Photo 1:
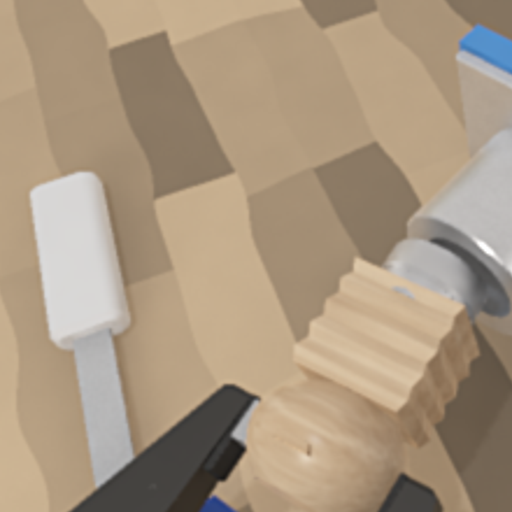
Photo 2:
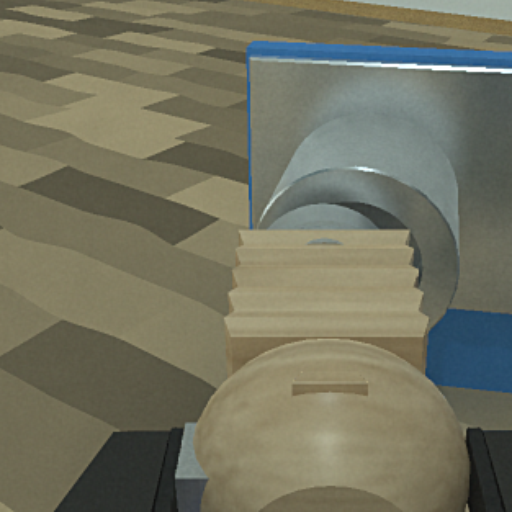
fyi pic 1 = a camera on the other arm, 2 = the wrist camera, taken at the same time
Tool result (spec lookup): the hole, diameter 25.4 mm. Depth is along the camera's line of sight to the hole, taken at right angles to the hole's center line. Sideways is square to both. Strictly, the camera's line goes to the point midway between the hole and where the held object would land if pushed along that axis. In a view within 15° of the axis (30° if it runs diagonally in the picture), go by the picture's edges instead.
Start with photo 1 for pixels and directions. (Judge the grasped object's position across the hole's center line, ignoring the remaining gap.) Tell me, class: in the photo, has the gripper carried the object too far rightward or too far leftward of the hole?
It has carried it too far leftward.

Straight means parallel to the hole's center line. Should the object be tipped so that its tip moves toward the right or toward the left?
Its tip should move toward the right.

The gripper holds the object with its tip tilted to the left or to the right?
The tip is tilted to the left.

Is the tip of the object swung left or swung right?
It's swung left.
